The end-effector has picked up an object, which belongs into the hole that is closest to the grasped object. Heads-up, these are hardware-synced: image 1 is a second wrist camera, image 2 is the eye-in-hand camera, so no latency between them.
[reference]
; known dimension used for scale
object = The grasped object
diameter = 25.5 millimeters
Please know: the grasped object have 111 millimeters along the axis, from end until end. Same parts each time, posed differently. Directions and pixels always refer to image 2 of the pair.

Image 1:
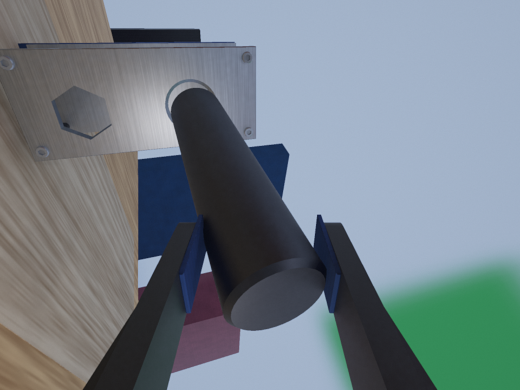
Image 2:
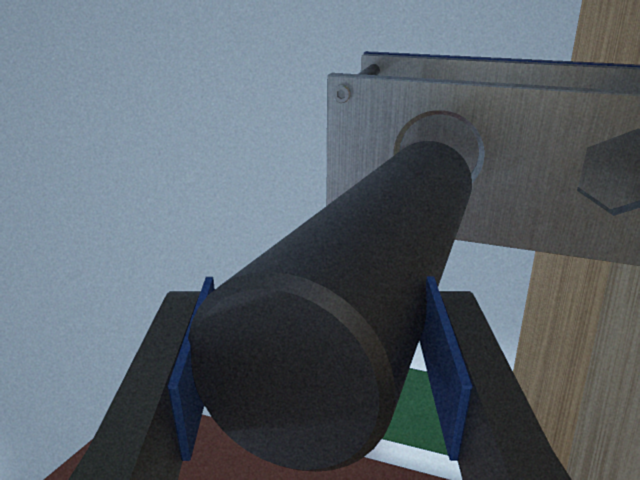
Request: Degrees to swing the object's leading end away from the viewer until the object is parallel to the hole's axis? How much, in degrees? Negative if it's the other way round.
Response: -8

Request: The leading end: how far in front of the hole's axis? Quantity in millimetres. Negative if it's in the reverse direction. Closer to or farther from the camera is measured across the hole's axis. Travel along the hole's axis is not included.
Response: -1.9
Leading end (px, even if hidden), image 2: (428, 183)
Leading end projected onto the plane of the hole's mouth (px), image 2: (437, 160)
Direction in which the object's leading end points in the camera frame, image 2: [0.33, -0.30, 0.89]

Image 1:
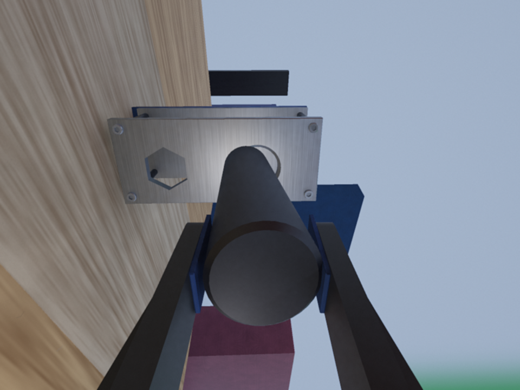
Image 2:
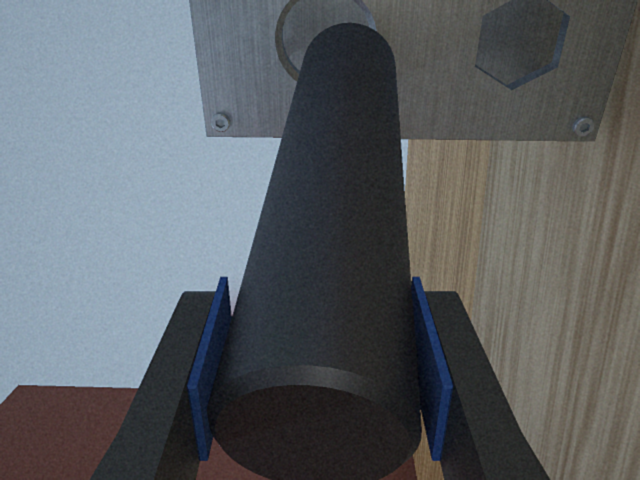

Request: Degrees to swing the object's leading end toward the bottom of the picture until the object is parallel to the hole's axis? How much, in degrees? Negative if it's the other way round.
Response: 6

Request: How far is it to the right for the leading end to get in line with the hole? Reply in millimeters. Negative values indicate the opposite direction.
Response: -6.7

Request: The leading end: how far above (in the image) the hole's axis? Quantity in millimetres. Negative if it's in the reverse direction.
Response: -4.5
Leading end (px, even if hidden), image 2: (348, 68)
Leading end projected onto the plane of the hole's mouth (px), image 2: (348, 56)
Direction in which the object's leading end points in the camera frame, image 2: [0.08, -0.64, 0.76]

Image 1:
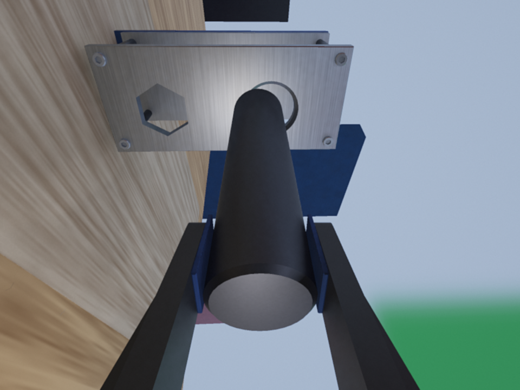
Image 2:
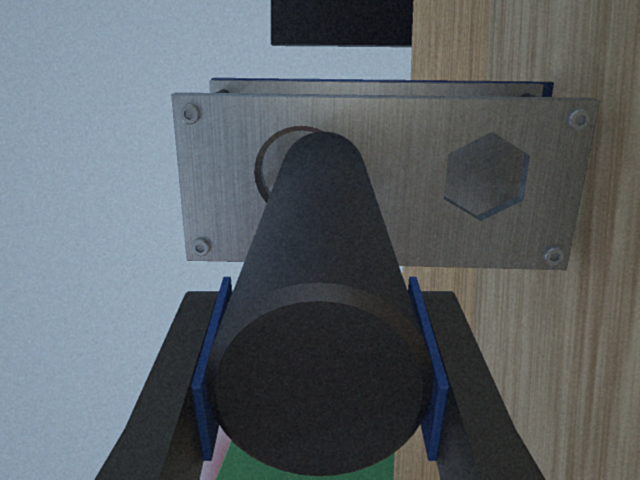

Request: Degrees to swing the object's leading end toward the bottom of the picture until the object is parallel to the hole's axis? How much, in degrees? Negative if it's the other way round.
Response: -2

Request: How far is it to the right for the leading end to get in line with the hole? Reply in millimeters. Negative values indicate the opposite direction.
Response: -6.6

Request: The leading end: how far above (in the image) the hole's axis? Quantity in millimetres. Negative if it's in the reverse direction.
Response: 0.7
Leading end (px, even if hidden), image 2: (323, 172)
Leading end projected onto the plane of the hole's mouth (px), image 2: (323, 172)
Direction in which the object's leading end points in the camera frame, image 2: [0.01, -0.34, 0.94]

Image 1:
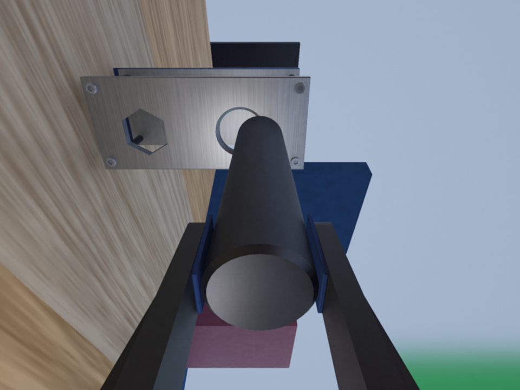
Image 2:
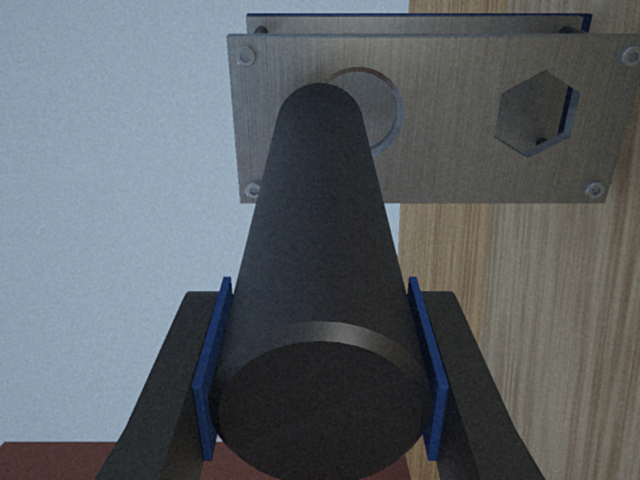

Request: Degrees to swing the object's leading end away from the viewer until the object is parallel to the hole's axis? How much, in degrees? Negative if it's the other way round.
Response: 0

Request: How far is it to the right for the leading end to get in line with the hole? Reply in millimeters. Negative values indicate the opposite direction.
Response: 11.3

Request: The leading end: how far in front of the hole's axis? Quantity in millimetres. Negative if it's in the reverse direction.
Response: 1.5
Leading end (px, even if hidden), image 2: (320, 125)
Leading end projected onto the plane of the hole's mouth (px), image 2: (320, 115)
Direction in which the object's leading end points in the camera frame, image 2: [0.00, -0.49, 0.87]

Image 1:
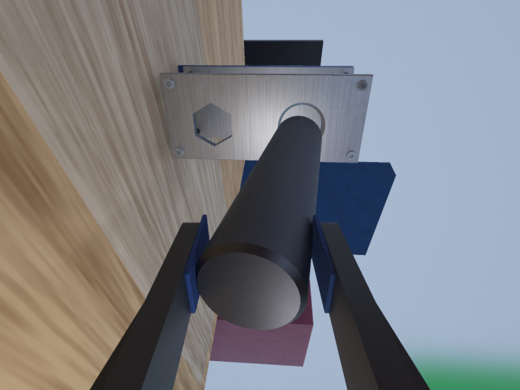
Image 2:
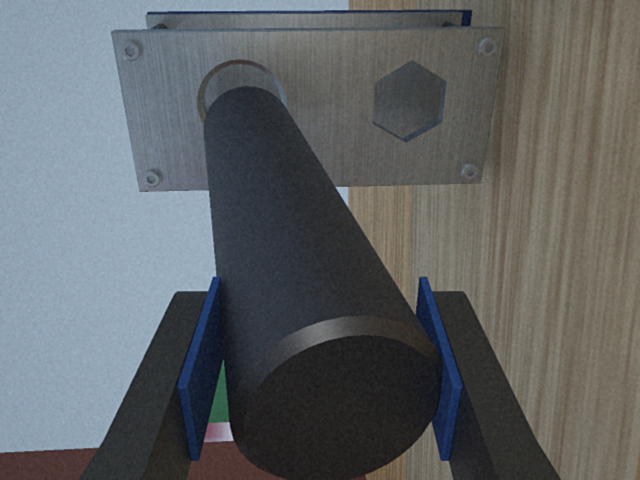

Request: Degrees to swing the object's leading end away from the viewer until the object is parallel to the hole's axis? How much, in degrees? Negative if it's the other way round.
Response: -2

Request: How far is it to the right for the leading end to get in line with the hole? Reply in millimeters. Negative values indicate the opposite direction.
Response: -3.3
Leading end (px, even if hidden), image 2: (248, 129)
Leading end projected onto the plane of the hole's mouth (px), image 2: (252, 106)
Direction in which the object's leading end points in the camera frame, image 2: [-0.21, -0.47, 0.86]

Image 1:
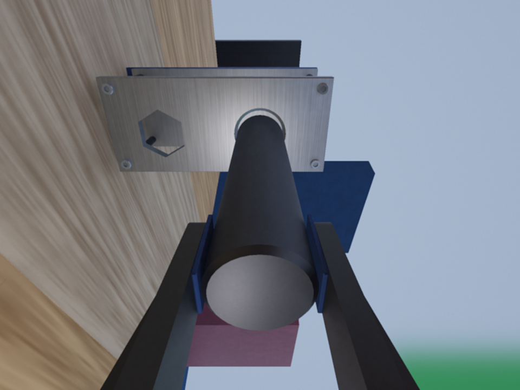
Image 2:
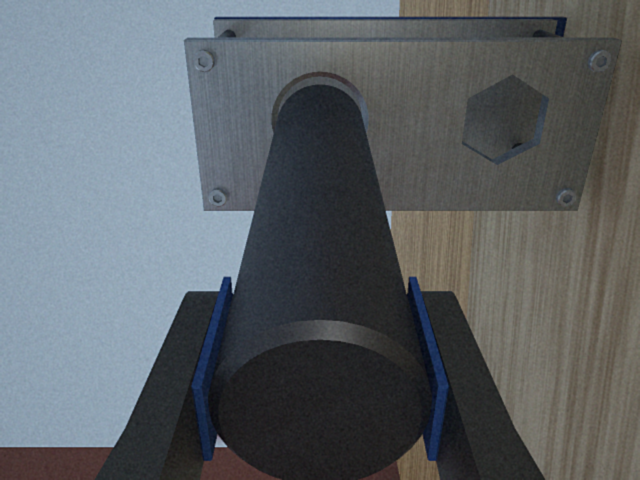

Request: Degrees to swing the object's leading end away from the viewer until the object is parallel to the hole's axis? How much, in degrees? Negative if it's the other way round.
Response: 0

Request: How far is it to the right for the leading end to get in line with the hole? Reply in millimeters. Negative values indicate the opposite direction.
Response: 0.0

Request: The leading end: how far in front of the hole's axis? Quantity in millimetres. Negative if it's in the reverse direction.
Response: 0.0
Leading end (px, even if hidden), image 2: (320, 127)
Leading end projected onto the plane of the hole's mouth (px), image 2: (320, 121)
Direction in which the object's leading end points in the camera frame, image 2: [0.00, -0.48, 0.88]
